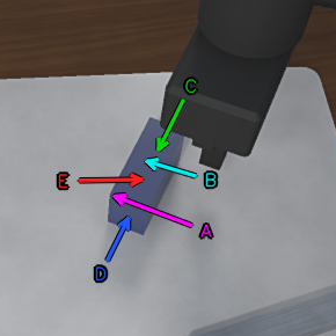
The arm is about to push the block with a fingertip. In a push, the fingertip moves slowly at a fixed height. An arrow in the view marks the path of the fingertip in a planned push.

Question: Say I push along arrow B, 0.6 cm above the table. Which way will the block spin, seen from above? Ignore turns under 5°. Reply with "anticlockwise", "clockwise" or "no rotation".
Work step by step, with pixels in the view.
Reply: The push goes from [195, 175] to [147, 161].
In the view, it goes mostly left.
The center of mass is at [146, 175]. Projected to the push's height, it's at [145, 185].
The push's line passes above the center of mass.
Pushing left, above the center of mass, turns it counterclockwise.
Answer: anticlockwise
